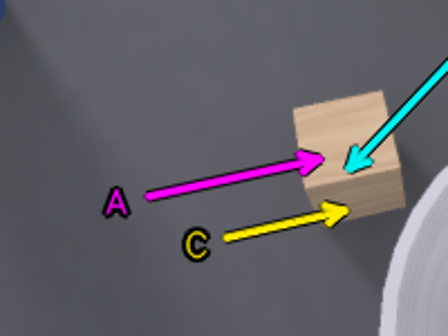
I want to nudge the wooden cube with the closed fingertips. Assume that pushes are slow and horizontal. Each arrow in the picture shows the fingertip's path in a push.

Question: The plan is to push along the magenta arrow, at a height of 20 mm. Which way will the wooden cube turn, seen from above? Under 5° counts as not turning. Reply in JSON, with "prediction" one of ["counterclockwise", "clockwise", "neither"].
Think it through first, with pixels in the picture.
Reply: The push goes from (148, 196) to (318, 159).
In the picture, it goes mostly right.
The center of mass is at (351, 159). Projected to the push's height, it's at (349, 151).
The push's line passes through the center of mass.
Pushing right, through the center of mass, slides it with almost no turn.
Answer: {"prediction": "neither"}
